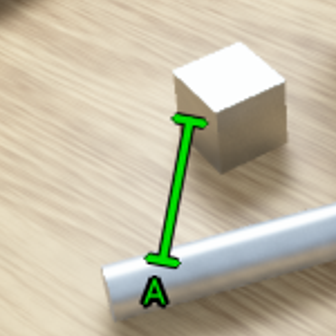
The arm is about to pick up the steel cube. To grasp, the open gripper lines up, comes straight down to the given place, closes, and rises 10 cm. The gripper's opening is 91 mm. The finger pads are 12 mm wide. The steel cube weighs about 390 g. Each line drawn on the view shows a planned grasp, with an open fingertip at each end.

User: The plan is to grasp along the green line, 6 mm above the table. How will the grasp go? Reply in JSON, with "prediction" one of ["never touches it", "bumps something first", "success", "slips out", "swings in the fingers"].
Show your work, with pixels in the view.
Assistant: Open fingertips: [162, 260] and [189, 120]
Way in: a finger hits the steel cube at [181, 67].
Answer: {"prediction": "bumps something first"}
